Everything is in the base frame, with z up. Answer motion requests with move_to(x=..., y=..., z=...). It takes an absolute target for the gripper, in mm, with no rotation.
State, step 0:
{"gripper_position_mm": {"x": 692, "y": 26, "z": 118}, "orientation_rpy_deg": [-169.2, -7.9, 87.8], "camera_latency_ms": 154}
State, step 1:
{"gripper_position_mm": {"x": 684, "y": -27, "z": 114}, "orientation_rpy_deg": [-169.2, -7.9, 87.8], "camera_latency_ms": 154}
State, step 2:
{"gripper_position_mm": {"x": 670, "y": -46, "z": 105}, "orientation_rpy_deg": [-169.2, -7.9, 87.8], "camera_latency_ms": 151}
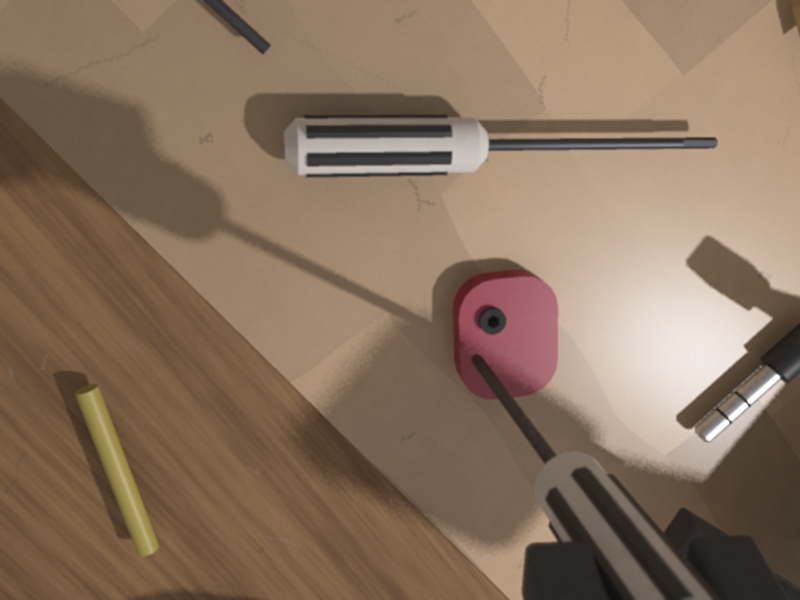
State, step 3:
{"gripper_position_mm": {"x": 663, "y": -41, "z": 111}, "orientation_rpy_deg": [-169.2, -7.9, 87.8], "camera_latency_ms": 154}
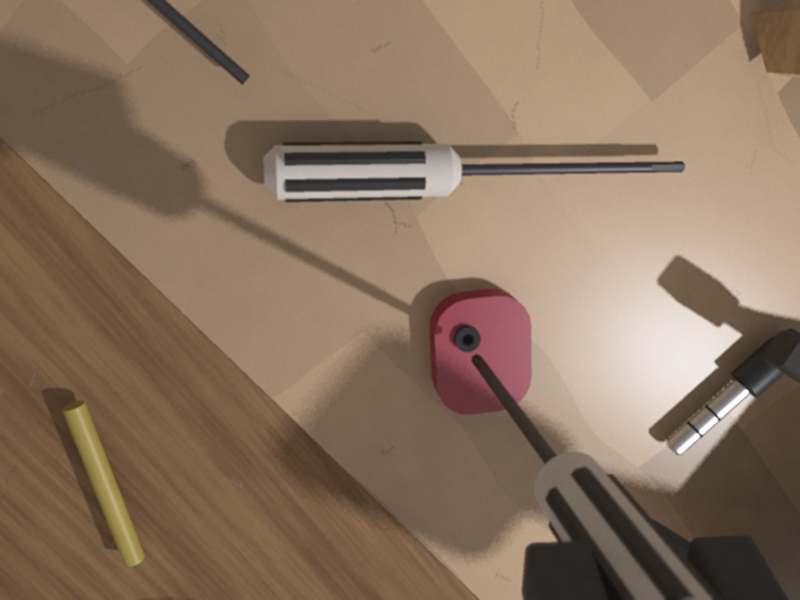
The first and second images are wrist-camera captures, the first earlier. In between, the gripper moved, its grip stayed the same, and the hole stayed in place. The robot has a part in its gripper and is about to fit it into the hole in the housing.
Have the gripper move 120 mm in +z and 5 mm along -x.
move_to(x=658, y=-41, z=231)

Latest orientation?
[-169.2, -7.9, 87.8]
